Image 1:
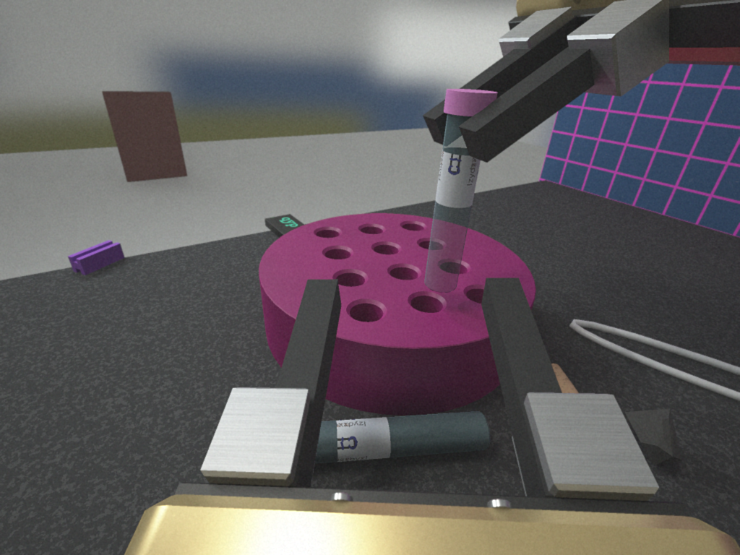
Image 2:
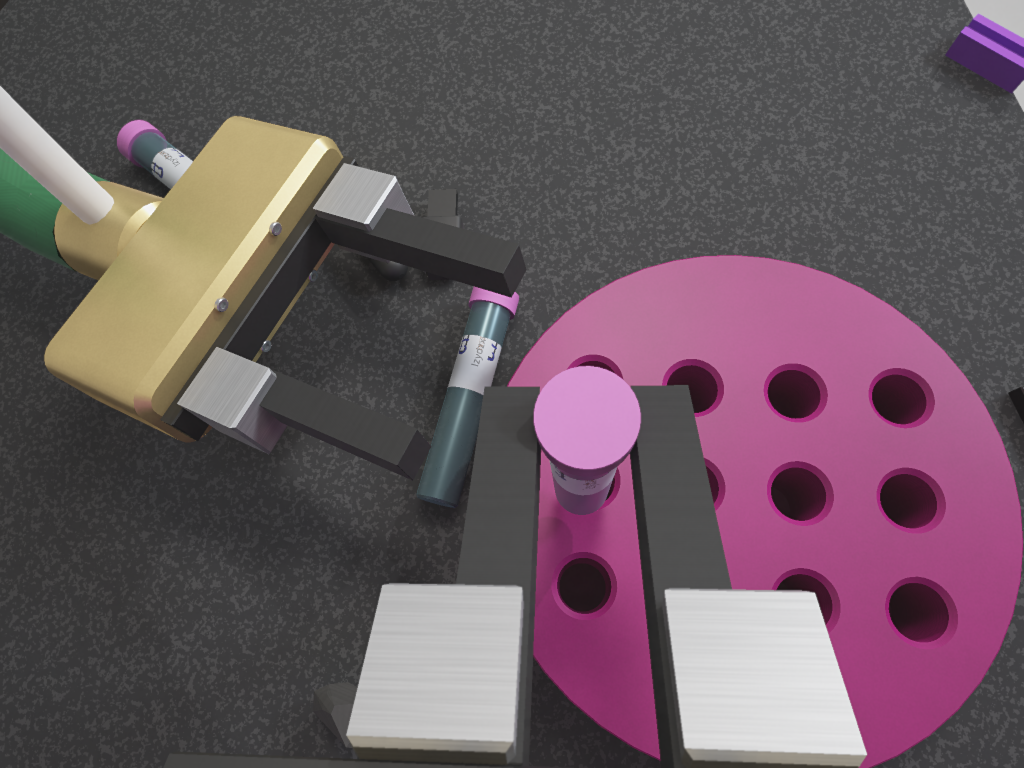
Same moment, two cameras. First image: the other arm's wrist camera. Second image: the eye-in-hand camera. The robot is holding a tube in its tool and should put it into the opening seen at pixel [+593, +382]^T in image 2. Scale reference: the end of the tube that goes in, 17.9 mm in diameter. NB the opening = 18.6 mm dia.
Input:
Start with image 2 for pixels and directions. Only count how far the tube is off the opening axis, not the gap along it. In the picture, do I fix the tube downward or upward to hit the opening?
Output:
Fix it upward in the picture.
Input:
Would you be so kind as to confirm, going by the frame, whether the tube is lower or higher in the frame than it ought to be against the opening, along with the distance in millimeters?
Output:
Lower, 41.3 mm
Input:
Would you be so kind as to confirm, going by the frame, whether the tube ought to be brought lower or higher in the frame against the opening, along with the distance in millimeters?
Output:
Higher, 41.3 mm
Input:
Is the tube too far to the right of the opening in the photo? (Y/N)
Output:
N
